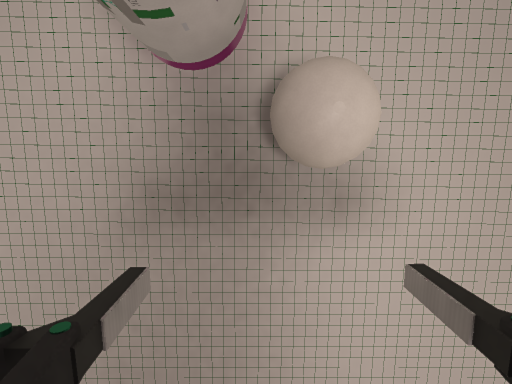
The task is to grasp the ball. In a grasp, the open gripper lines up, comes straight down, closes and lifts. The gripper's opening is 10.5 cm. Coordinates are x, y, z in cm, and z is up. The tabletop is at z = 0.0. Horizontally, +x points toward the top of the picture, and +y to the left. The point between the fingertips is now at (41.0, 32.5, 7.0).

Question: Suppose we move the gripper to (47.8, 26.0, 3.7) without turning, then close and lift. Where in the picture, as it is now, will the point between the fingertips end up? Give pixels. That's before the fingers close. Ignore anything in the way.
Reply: (402, 115)

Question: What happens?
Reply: A finger hits the ball on the way in.

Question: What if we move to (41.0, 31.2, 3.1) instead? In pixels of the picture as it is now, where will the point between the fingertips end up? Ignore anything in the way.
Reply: (294, 244)

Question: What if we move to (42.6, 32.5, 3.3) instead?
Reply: (272, 217)
